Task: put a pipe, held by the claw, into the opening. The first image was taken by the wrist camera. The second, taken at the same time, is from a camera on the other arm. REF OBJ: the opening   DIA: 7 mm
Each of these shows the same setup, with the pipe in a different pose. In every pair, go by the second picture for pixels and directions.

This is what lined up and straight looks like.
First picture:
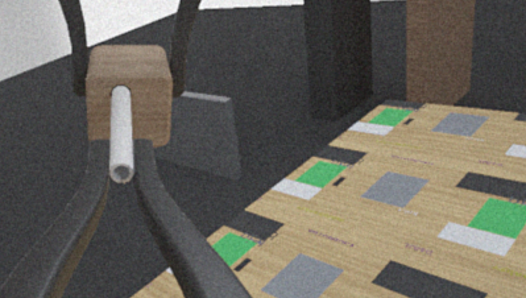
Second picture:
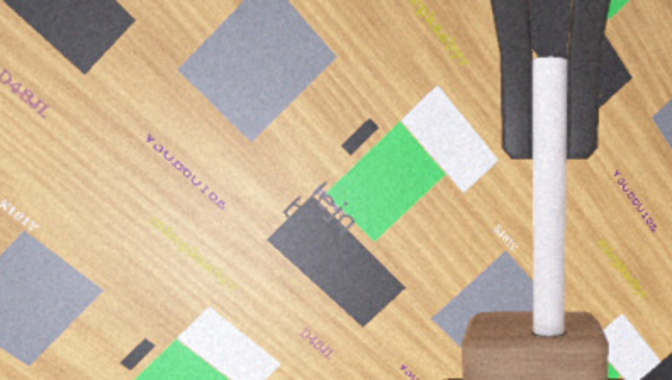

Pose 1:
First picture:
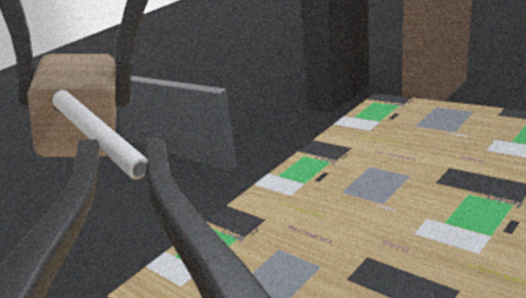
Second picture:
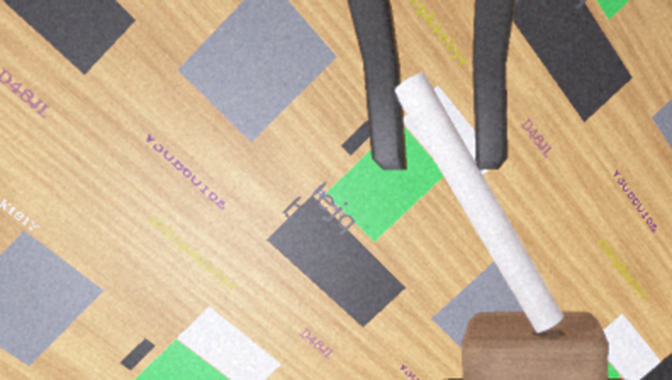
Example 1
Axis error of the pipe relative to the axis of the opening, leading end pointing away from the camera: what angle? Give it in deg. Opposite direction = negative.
2

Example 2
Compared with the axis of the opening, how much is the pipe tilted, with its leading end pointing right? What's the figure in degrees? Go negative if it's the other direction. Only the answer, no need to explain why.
30

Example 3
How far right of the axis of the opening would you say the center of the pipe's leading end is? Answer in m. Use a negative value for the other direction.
0.0002
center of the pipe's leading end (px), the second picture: [550, 323]
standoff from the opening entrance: 0.0028 m

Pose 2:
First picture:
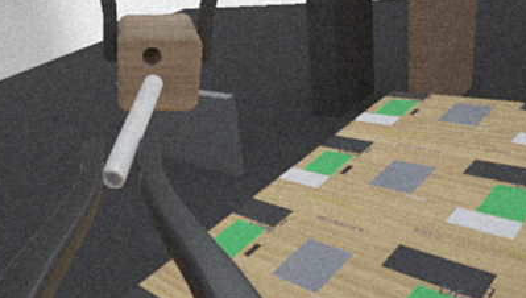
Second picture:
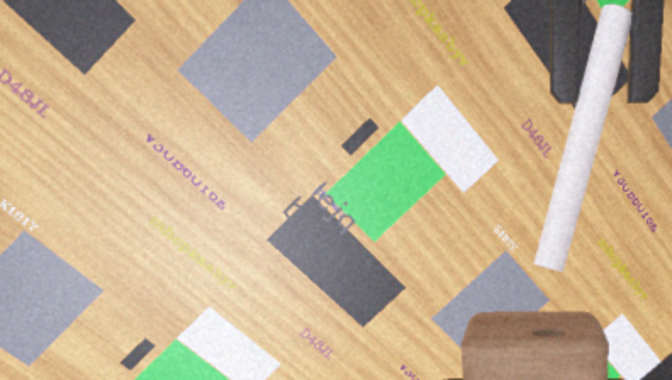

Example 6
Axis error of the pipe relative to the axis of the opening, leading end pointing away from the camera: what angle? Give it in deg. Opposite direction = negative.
-9

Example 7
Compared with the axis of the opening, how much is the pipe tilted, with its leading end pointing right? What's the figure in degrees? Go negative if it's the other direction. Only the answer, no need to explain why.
-15

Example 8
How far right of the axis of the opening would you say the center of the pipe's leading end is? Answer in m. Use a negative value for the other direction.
-0.0002
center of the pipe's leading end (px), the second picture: [548, 268]
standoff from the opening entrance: 0.0128 m
